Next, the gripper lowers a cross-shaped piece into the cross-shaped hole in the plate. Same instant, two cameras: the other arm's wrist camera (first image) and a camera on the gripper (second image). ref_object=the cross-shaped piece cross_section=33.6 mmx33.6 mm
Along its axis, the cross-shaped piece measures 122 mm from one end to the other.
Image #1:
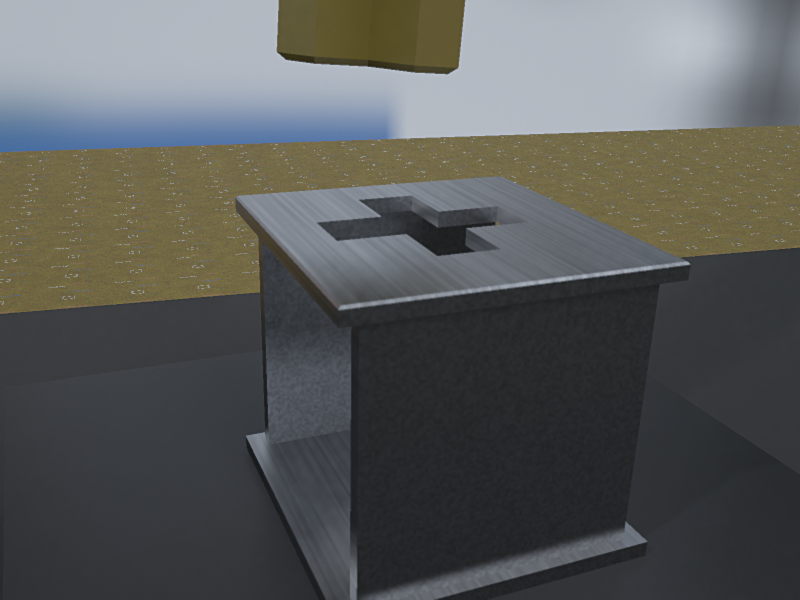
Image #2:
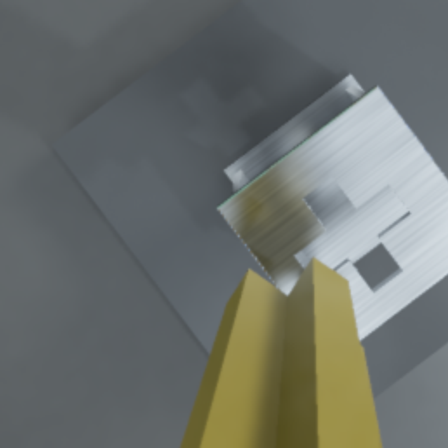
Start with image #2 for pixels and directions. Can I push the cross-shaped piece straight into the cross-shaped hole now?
Not yet. Swing the cross-shaped piece's back end 4° right and 4° away from the camera, pivoting on its tip. Turn it 20° clockwise, as seen from its back end. Move the cross-shaped piece 21.8 mm right and 8.8 mm towards the camera. Then guide it straight in.
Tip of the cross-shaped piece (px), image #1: (370, 65)
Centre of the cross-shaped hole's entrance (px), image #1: (423, 222)
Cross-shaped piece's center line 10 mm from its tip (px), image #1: (374, 7)
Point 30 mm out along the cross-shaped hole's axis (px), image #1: (430, 34)
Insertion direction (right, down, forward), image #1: [-0.03, 0.93, 0.36]
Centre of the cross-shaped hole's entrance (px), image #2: (352, 234)
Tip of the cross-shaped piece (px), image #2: (294, 322)
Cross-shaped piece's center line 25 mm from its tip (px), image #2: (291, 371)
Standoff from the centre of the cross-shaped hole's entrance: 22.7 mm
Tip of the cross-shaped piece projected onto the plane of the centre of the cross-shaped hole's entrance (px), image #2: (288, 286)
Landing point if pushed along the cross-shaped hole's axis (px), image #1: (368, 189)
